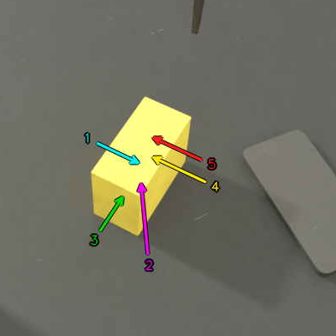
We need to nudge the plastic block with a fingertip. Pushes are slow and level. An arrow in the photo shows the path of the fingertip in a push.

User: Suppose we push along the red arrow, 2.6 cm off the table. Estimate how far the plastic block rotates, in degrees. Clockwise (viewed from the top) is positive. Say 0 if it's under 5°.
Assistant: -31
